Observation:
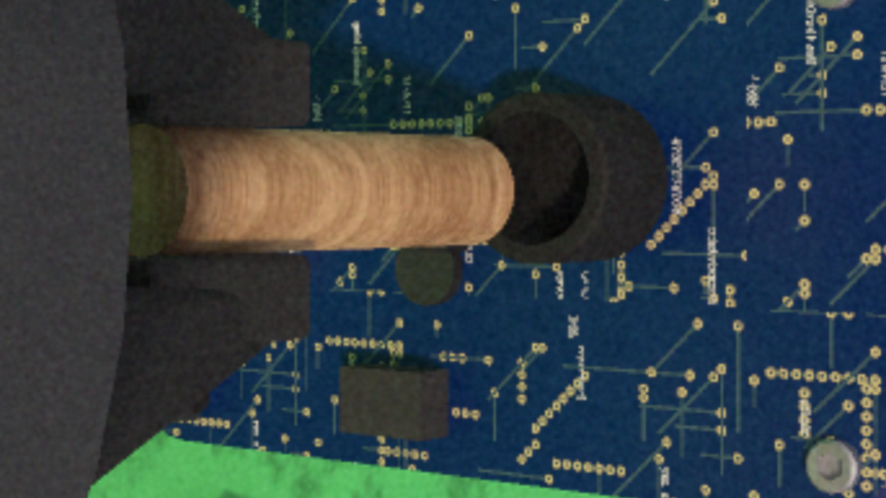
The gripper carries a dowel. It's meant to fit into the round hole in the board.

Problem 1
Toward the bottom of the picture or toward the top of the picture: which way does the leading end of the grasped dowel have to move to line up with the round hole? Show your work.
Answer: Tip at (468, 190), round hole at (530, 177)
Gap along the axis ≈ 9.3 mm
Pushed straight in, it lands at (525, 190)
Its miss has a component of 12.9 px toward the bottom of the picture
Scale that way ≈ 10.46 px/mm
Offset = 12.9 / 10.46 = 1.2 mm
So: up
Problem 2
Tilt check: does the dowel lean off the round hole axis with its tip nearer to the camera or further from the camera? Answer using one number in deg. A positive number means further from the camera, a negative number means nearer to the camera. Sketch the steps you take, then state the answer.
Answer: Tip at (468, 190)
30 mm back along its center line: (248, 190)
If it were straight, that would be at (249, 190)
The difference has a component of 0.9 px further from the camera
At about 9.27 px/mm, that's 0.9 / 9.27 = 0.1 mm
Its back end leans asin(0.1 / 30) = 0° that way
So: 0
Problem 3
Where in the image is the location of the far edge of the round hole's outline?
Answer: (475, 177)
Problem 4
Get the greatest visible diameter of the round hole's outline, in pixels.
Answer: 134
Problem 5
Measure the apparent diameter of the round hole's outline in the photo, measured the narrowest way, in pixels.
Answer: 113
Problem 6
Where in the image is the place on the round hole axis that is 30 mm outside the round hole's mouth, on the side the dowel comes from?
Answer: (329, 176)
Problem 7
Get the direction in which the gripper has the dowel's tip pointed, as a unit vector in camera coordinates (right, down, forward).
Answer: [0.68, 0.00, 0.73]
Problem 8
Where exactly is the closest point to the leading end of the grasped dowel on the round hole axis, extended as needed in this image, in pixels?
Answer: (474, 177)
